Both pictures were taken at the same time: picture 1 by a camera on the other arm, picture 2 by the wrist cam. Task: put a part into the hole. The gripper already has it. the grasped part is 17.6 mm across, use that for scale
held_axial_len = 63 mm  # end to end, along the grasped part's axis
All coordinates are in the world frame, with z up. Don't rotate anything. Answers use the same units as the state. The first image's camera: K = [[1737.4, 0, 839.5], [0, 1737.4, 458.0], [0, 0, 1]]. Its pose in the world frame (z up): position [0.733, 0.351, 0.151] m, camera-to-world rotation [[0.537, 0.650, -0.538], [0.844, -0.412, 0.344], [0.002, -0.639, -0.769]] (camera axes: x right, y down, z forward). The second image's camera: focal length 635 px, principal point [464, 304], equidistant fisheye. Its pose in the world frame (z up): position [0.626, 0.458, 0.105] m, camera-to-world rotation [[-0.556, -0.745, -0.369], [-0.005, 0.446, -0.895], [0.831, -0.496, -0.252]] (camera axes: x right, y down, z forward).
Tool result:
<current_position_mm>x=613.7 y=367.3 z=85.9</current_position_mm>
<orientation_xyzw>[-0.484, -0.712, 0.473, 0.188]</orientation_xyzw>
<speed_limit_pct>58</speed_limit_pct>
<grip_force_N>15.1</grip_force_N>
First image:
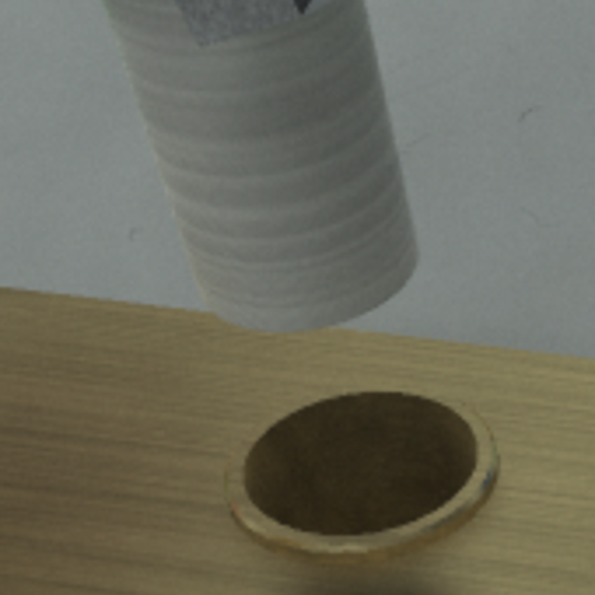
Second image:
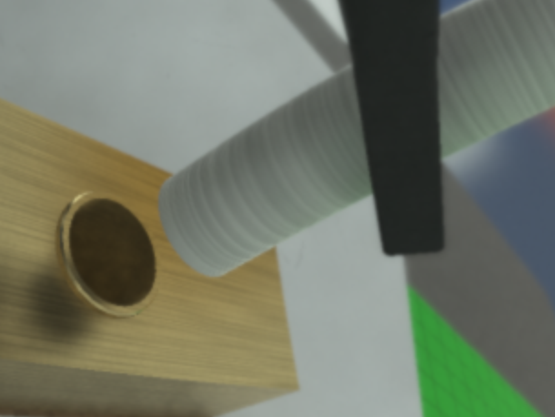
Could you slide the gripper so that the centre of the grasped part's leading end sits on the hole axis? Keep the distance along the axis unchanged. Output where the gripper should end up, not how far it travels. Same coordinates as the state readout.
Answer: x=617.0 y=367.9 z=86.3
